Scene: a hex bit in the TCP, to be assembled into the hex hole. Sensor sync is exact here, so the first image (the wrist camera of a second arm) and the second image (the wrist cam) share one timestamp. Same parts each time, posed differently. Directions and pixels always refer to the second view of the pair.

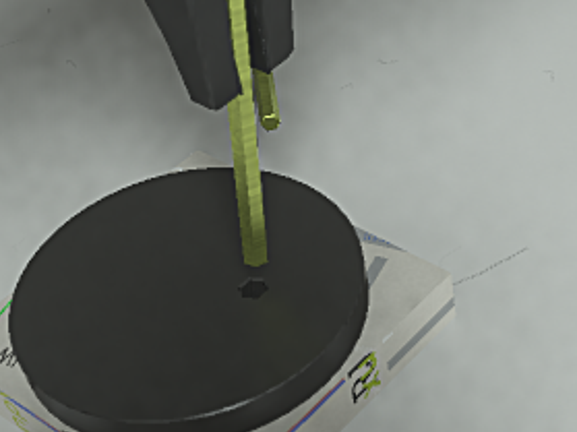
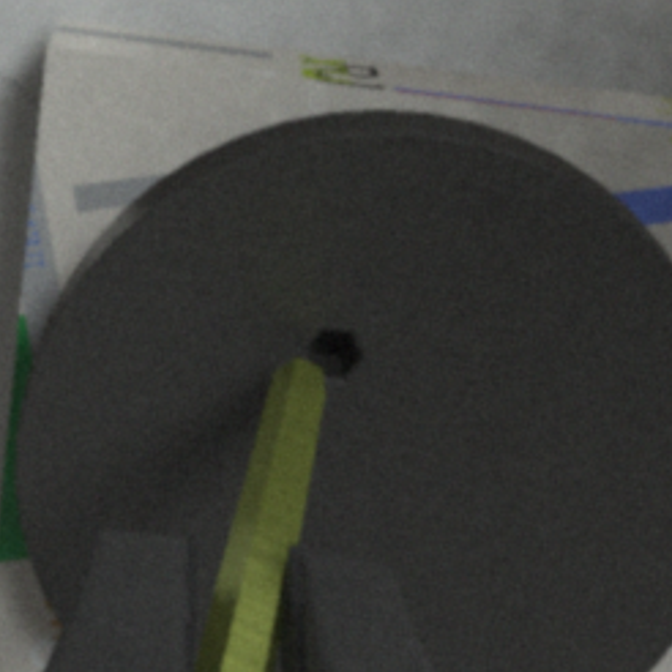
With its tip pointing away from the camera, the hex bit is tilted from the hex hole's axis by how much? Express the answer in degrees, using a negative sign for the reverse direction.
+4.4
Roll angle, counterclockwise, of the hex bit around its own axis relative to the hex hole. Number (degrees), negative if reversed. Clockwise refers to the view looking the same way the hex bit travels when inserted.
-16.3
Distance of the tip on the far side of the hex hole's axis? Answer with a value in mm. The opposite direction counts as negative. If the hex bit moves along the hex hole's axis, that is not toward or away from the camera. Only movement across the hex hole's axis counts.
+0.2

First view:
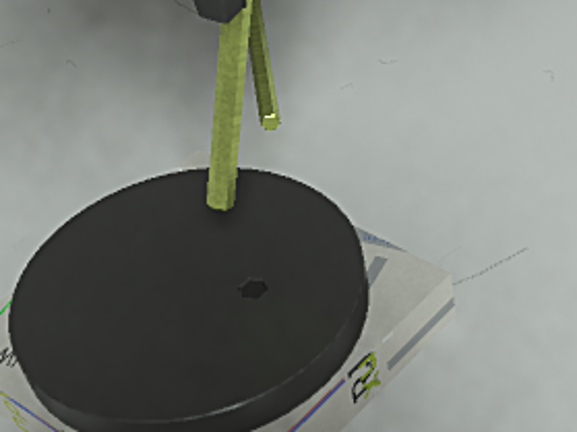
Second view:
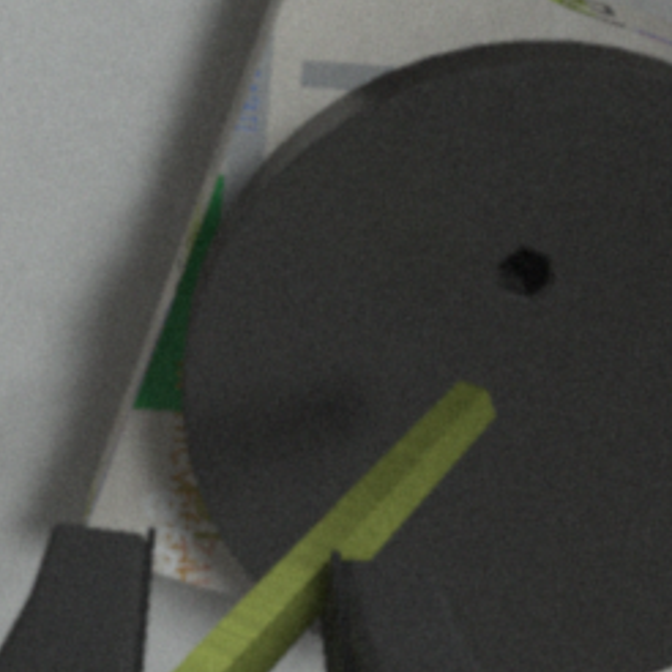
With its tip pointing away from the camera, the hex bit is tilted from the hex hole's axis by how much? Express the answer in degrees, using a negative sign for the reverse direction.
+14.6
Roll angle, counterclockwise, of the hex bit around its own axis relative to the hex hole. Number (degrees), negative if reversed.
+11.9
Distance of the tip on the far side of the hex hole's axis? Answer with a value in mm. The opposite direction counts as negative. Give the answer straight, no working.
+4.0
